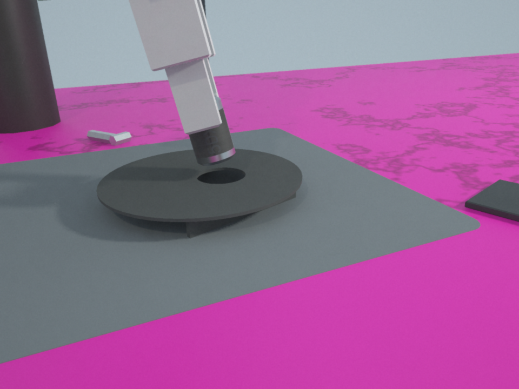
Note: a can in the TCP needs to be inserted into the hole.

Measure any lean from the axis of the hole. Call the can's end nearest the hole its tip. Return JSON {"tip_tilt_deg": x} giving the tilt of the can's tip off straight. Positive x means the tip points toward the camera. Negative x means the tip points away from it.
{"tip_tilt_deg": 5}
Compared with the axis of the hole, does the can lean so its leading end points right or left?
right
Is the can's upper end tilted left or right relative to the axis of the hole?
left
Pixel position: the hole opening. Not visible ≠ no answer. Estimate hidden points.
(221, 175)
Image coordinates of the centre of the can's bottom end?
(217, 160)
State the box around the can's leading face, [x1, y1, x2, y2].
[201, 154, 233, 165]
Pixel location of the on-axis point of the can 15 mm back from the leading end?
(210, 136)
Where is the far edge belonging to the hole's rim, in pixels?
(220, 167)
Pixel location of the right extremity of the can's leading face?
(233, 155)
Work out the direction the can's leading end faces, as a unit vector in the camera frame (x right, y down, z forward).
[0.25, 0.92, 0.31]
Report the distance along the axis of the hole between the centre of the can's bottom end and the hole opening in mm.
9.6 mm
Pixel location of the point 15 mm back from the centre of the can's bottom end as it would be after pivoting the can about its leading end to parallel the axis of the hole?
(215, 136)
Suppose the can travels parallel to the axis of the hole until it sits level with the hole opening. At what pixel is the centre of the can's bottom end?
(218, 175)
